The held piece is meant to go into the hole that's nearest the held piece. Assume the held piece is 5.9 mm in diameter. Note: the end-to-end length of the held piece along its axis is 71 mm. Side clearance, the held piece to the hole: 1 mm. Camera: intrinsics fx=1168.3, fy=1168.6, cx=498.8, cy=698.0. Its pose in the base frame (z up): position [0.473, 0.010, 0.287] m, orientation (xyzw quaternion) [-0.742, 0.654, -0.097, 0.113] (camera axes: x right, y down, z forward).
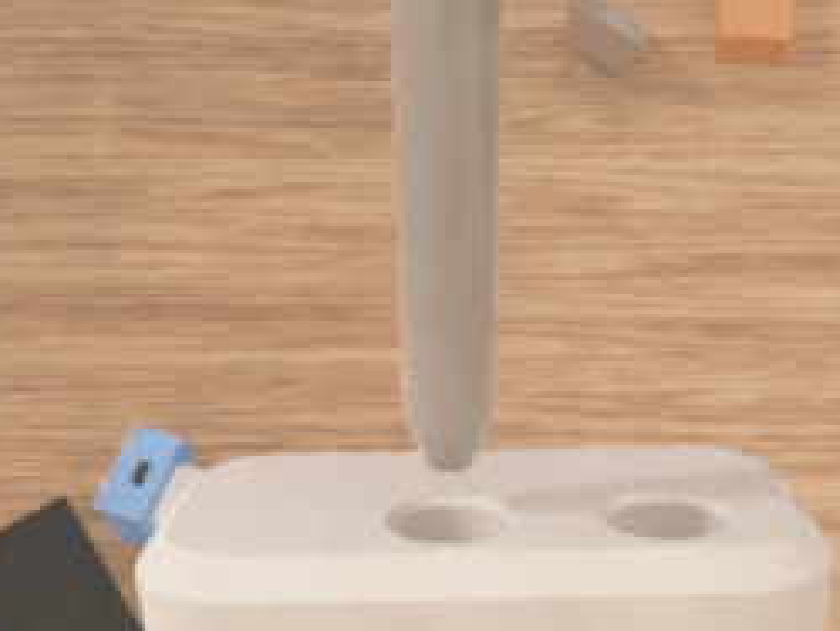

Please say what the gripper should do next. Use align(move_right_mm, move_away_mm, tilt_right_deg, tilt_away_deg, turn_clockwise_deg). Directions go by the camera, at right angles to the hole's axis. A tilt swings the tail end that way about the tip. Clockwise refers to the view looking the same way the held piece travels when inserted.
align(0.1, -1.6, -2, 6, 0)

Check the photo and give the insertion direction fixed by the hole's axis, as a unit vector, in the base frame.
[-0.68, -0.10, -0.73]

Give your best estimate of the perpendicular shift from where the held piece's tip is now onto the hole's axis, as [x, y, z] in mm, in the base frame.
[-1.1, -0.3, 1.1]

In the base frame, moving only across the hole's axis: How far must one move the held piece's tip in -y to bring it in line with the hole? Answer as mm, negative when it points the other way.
0.3

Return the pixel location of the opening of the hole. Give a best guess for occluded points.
[452, 518]

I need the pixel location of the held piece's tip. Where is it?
[449, 462]

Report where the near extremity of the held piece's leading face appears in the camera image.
[449, 472]

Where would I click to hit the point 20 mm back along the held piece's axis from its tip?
[447, 128]

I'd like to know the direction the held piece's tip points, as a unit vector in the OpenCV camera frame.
[-0.02, 0.81, 0.58]

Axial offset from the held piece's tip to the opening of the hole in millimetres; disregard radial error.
3.3 mm

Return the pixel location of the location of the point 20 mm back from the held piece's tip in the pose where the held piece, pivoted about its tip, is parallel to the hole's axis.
[436, 123]

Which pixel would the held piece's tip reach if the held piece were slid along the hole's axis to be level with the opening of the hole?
[450, 509]

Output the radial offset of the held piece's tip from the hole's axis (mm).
1.6 mm
